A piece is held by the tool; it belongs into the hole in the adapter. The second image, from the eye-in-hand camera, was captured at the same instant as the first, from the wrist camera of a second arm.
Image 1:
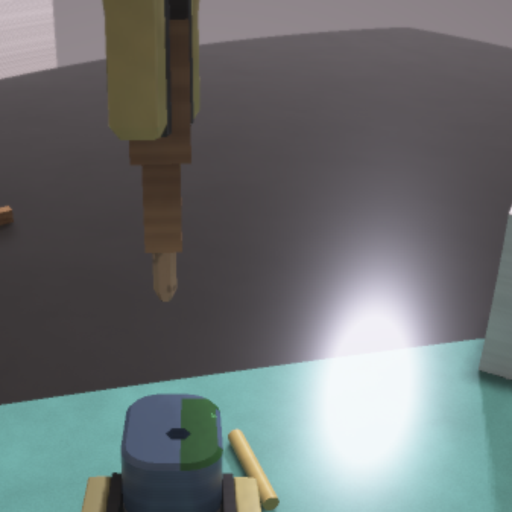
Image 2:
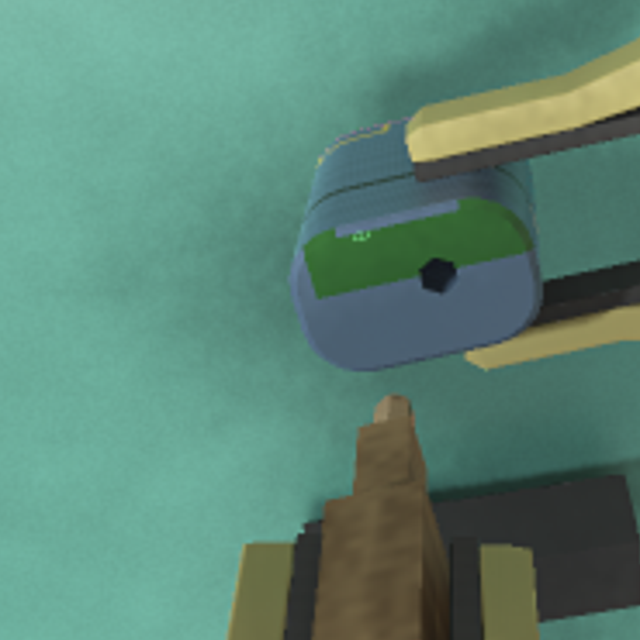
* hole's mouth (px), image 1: (178, 433)
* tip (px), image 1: (165, 299)
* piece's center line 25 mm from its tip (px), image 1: (160, 148)
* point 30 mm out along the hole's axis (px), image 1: (178, 265)
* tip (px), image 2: (395, 401)
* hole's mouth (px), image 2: (438, 276)
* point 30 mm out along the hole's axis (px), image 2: (432, 408)
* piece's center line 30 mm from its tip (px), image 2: (386, 583)
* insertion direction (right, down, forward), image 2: [0.02, -0.47, 0.88]
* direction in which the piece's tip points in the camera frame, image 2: [0.00, -0.49, 0.87]
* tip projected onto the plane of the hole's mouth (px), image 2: (404, 302)
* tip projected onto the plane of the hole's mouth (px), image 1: (166, 421)

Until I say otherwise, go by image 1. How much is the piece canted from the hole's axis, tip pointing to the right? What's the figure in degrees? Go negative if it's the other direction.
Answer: 1

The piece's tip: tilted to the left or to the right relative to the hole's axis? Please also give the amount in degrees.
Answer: right, 1°

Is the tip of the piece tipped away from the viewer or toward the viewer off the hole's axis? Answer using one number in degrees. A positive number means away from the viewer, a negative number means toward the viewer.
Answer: 1

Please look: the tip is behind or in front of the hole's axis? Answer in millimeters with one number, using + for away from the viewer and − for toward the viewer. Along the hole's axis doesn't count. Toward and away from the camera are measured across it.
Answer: 4.3

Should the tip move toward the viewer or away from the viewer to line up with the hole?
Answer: toward

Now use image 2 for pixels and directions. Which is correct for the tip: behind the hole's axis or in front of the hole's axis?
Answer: behind
